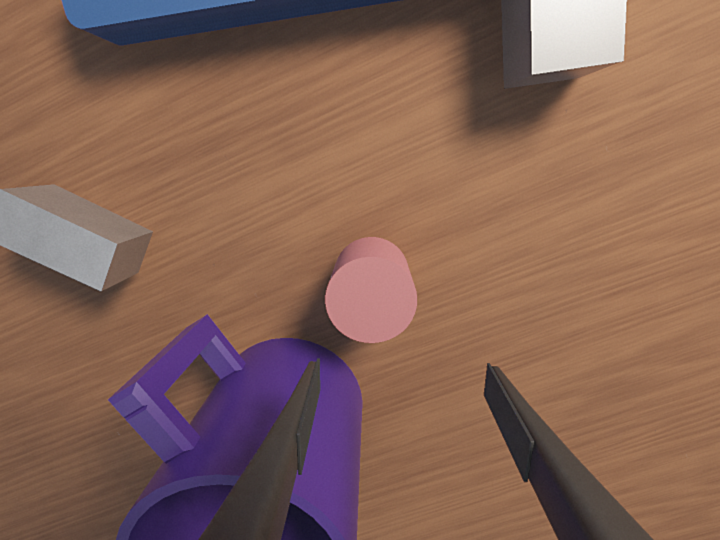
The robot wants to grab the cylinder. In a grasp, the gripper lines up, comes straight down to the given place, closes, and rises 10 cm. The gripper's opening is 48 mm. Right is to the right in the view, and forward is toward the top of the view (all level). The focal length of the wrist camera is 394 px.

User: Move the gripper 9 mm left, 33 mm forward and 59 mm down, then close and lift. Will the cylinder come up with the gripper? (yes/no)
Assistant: no
